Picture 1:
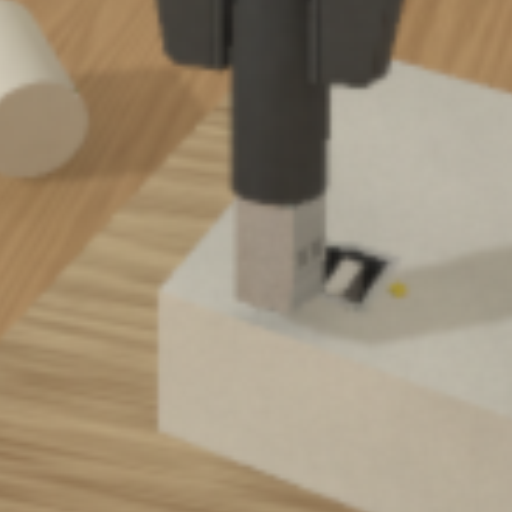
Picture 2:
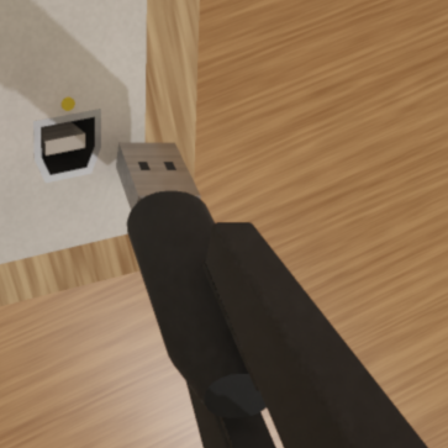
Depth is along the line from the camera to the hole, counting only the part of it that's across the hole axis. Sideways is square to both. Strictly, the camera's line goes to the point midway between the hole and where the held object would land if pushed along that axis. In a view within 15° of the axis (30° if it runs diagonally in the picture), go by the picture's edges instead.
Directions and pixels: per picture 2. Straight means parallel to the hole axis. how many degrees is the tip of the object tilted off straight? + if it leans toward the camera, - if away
-5°
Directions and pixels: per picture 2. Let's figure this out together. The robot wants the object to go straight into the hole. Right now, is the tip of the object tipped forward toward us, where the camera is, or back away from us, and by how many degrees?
Back away from us, 5 degrees.
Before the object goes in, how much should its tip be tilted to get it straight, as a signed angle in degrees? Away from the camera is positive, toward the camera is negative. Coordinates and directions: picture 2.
-5°
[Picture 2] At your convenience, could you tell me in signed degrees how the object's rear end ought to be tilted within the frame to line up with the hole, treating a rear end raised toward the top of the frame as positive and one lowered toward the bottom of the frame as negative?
+20°
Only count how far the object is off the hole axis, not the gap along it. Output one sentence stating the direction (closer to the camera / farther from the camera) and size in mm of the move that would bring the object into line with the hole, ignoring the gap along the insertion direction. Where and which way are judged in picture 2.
Move it 10 mm closer to the camera.
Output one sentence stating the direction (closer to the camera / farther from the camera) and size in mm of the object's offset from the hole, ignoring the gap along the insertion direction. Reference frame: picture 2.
The object is 10 mm farther from the camera.
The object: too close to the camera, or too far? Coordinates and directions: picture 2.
Too far
